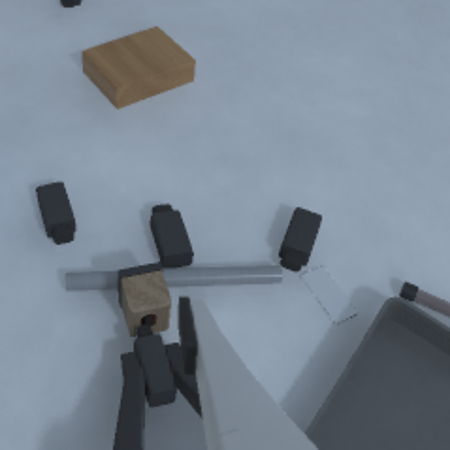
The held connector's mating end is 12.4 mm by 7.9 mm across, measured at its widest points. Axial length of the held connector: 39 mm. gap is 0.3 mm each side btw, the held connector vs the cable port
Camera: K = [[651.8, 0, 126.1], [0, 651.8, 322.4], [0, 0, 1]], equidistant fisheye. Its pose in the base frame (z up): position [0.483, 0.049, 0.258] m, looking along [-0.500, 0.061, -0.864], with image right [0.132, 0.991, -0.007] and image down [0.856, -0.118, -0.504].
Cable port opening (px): (148, 320)
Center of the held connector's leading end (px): (143, 330)
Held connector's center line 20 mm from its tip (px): (153, 364)
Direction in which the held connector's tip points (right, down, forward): [-0.23, -0.84, 0.49]
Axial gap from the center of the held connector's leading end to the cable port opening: 3 mm
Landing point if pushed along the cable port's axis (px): (142, 326)

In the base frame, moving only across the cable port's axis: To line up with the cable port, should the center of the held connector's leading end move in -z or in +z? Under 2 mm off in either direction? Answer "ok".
+z

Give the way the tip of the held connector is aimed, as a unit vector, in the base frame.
[-0.99, -0.10, 0.00]

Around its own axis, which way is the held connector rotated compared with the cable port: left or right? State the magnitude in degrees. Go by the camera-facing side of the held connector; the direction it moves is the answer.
Unclear from this view: probably between 18° left and 18° right. I'd look again from closer, or from another side.

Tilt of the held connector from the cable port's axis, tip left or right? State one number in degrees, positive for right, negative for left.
0

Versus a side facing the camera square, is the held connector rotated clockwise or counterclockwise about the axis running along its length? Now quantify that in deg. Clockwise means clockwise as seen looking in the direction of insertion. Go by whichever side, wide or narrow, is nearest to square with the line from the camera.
Unclear from this view: probably between 16° clockwise and 20° counterclockwise. A closer look or another angle would help.

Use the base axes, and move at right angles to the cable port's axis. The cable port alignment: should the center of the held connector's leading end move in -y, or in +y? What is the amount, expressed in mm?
+y, 3 mm

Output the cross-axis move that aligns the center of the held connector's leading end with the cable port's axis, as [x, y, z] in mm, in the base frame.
[-0.3, 3.4, 4.0]

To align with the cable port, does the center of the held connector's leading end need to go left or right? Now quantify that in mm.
Right, 4 mm

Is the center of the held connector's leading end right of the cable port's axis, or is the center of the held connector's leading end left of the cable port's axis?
Left
